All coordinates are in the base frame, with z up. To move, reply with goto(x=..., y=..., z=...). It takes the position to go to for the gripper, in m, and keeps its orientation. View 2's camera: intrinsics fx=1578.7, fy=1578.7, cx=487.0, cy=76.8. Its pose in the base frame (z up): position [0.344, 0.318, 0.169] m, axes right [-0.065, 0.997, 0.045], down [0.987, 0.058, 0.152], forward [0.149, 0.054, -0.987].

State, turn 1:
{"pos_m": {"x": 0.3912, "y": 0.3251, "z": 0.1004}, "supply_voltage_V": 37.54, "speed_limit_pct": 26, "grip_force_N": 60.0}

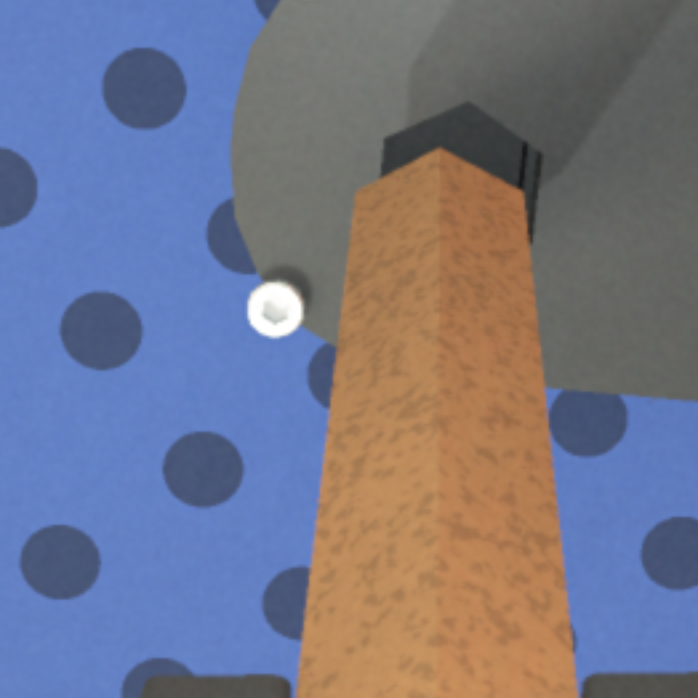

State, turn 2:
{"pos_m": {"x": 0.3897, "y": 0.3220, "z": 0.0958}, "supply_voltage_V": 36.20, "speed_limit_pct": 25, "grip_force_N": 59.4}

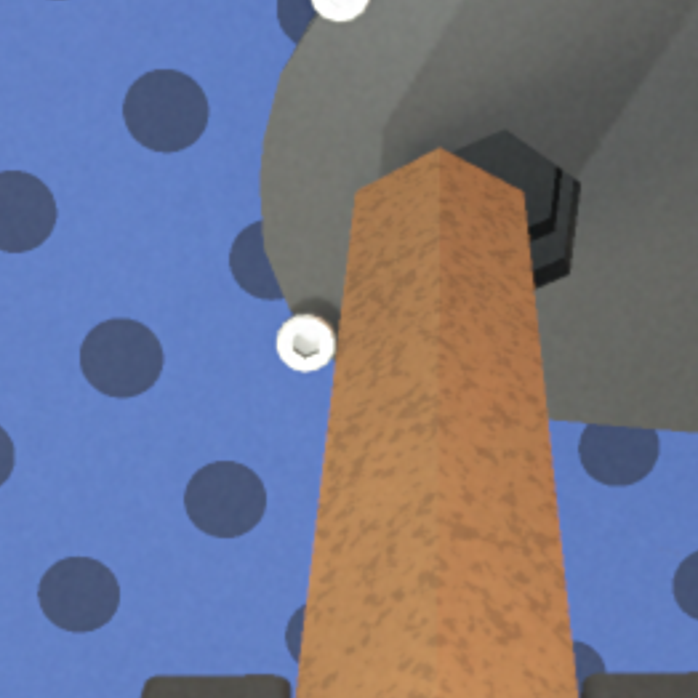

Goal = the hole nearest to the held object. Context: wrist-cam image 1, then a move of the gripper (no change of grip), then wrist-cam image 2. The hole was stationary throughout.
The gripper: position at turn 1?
{"x": 0.3912, "y": 0.3251, "z": 0.1004}
